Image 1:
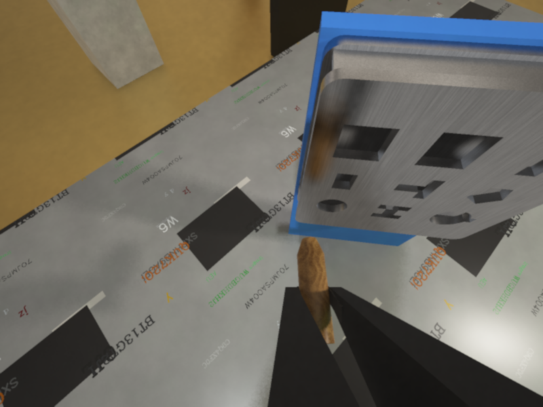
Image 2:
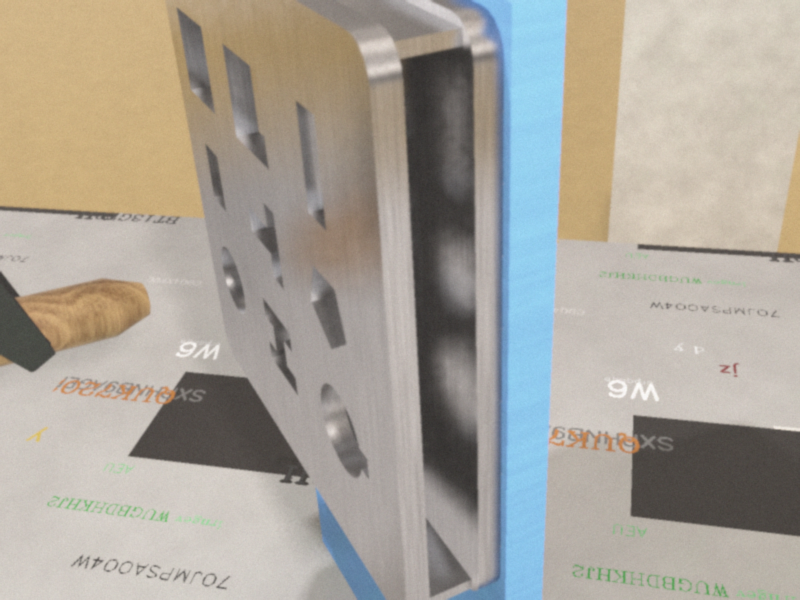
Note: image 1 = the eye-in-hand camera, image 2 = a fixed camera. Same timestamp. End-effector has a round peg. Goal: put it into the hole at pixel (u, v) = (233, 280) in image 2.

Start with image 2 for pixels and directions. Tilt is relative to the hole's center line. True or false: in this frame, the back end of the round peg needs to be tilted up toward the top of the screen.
False
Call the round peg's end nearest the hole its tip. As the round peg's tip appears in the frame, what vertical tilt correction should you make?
Tip tilted up
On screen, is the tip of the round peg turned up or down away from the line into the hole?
down
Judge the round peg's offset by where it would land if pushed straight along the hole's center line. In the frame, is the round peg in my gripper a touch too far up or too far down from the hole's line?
up
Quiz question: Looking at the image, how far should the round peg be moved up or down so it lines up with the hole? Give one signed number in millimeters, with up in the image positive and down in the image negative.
-1.8 mm
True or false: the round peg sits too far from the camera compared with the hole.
True
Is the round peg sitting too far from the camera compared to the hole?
Yes
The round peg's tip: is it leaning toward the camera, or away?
away
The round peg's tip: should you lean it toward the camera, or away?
toward
